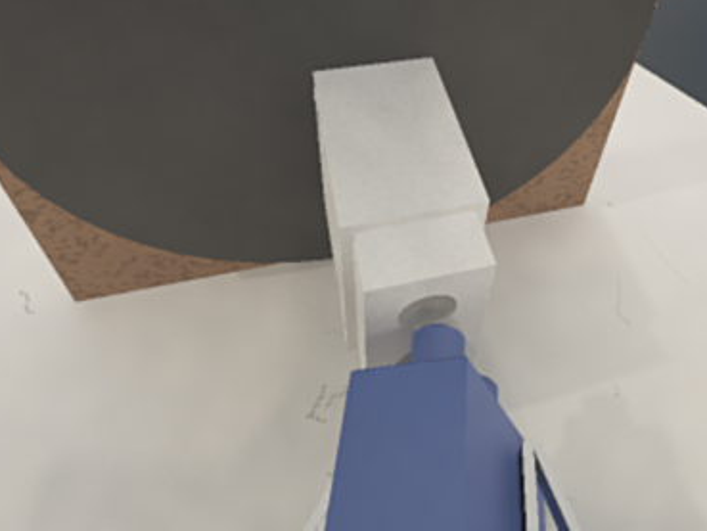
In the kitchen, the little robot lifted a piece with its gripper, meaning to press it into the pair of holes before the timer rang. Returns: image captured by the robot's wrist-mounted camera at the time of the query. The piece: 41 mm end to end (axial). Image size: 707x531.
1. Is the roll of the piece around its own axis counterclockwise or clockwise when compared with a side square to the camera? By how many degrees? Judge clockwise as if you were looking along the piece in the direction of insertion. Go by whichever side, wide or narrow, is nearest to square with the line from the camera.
20 degrees counterclockwise
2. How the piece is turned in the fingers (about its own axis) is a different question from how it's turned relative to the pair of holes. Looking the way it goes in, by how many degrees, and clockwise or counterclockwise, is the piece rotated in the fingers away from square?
It's rotated 24° counterclockwise away from square.
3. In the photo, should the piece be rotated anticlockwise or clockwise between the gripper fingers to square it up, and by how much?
It should be rotated 24° clockwise between the fingers.
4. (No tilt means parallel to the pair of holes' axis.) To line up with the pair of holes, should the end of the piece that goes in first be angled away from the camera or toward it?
toward
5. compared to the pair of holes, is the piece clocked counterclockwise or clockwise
counterclockwise
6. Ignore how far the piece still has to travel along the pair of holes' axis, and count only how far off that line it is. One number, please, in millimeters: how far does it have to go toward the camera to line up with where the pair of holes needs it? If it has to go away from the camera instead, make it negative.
+3 mm
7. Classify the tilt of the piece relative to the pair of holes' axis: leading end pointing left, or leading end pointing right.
right
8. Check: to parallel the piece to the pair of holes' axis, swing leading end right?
no
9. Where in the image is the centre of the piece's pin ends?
(456, 360)
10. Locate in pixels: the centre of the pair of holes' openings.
(425, 337)
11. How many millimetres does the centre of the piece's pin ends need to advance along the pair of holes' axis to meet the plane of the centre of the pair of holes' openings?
4 mm
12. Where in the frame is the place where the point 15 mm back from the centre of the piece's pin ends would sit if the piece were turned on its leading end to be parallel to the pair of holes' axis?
(485, 461)
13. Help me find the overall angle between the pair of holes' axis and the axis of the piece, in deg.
18
